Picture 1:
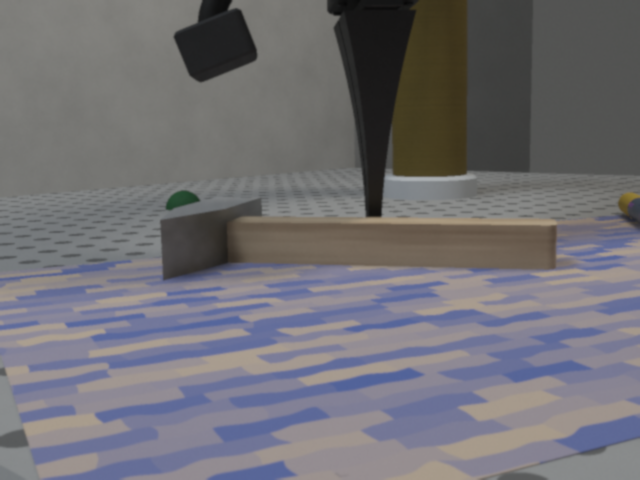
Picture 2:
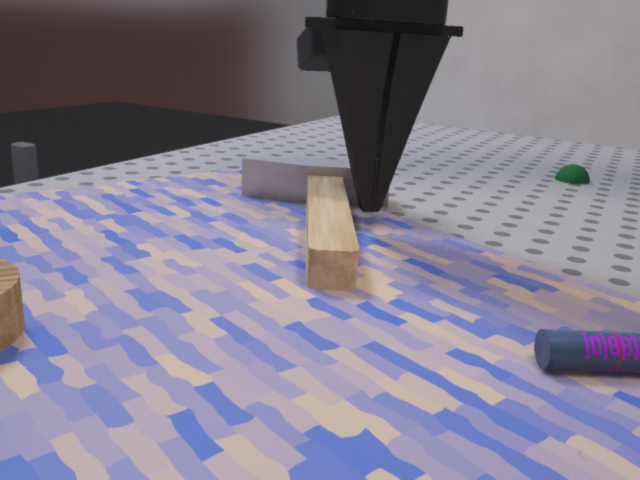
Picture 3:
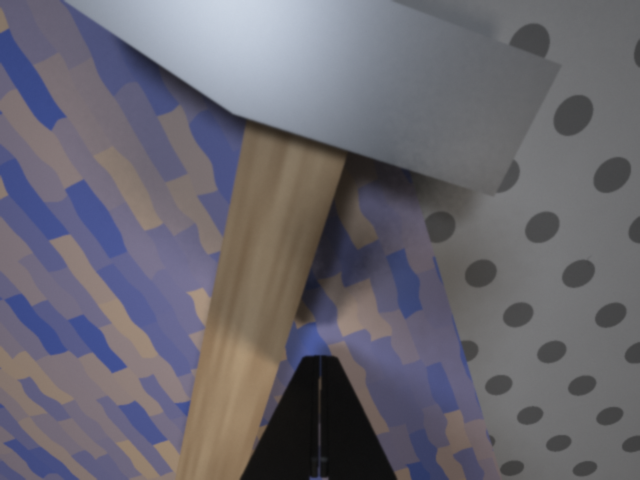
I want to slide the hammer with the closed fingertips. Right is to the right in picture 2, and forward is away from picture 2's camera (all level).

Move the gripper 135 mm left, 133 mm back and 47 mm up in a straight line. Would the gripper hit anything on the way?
Yes.
